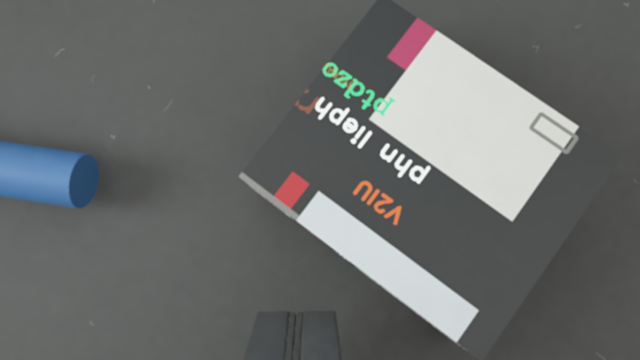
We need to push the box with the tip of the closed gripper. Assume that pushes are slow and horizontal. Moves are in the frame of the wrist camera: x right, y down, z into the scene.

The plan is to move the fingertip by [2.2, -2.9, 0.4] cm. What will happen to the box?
It slides along with almost no turn.

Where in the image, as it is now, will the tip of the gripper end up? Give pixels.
[378, 229]

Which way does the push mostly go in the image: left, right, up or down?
up

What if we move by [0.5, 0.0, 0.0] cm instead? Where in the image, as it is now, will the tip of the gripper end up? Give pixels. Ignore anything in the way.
[318, 340]
